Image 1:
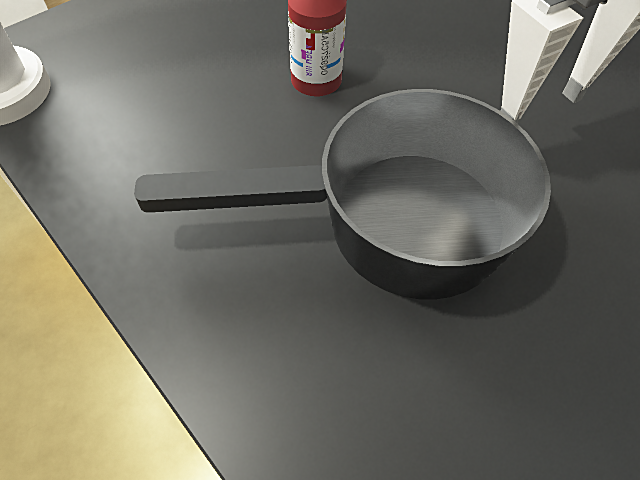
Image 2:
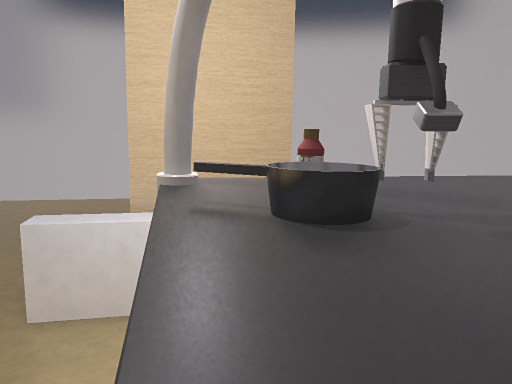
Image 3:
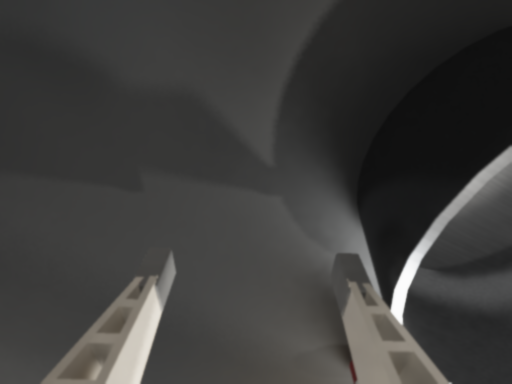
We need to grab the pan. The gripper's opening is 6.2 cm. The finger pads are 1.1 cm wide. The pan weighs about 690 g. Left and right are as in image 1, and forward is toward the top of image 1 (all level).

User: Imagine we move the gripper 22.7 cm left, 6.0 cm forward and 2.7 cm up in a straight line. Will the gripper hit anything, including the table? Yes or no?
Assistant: Yes
